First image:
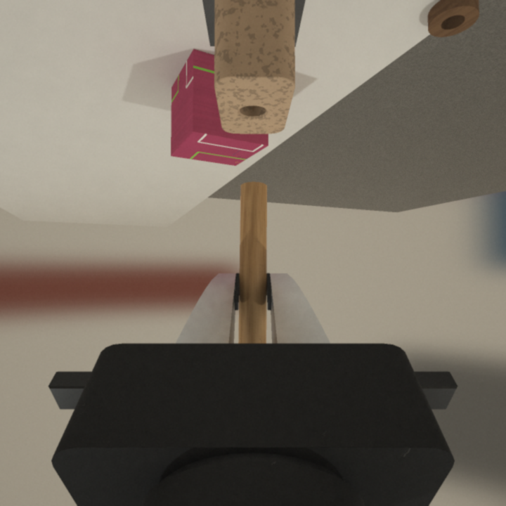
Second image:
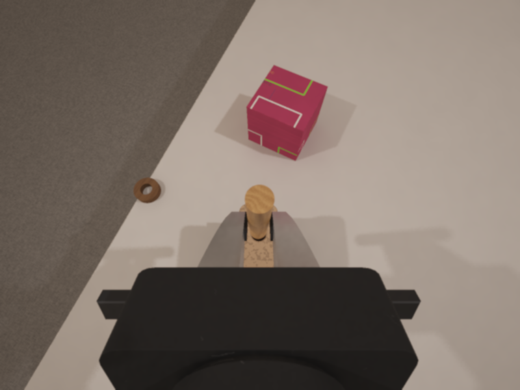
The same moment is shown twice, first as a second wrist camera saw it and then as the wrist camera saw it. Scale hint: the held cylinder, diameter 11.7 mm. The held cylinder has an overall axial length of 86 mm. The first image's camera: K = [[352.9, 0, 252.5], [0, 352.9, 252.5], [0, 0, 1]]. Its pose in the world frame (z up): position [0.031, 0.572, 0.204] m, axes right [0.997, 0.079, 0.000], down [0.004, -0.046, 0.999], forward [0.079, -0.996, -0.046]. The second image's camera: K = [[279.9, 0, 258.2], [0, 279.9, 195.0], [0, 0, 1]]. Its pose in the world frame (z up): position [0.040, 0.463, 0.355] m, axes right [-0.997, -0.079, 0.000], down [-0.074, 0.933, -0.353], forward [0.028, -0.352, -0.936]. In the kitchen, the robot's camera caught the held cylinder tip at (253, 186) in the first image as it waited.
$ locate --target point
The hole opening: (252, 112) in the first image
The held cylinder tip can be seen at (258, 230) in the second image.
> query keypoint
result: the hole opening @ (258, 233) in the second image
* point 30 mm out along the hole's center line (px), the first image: (252, 176)

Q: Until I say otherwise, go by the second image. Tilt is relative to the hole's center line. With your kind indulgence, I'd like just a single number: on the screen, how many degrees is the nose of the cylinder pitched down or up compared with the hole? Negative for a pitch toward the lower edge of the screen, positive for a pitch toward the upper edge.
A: +6°

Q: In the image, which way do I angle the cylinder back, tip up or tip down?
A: Tip down
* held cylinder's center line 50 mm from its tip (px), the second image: (258, 216)
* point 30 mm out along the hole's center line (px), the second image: (258, 224)
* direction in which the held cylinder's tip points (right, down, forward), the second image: [-0.01, 0.26, 0.97]
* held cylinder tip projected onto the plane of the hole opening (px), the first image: (253, 106)
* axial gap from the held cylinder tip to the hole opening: 36.0 mm
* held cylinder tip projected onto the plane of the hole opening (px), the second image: (258, 240)

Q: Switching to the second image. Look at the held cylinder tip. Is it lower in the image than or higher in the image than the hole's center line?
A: lower

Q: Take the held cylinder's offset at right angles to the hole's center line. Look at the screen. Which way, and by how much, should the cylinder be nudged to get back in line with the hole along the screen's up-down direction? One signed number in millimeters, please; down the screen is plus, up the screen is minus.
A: -6.0 mm

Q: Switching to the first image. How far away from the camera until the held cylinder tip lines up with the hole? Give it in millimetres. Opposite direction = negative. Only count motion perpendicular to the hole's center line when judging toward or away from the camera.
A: 6.0
